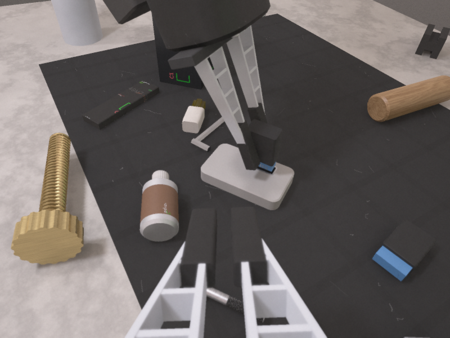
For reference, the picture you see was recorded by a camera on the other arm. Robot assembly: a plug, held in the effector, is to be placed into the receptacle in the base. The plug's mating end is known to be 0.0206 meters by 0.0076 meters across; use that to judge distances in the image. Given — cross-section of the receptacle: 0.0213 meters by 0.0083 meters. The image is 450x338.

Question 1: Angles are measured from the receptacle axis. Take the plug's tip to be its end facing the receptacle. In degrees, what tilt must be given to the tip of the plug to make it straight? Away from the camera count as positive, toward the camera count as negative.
-8°
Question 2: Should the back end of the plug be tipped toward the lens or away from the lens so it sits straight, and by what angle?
Away from the lens, 8°
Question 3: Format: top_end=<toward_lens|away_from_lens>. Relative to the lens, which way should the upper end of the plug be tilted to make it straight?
top_end=away_from_lens
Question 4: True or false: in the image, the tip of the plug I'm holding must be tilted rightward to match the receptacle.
False
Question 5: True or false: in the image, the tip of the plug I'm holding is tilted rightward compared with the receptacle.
True
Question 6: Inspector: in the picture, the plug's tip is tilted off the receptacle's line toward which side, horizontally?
Right
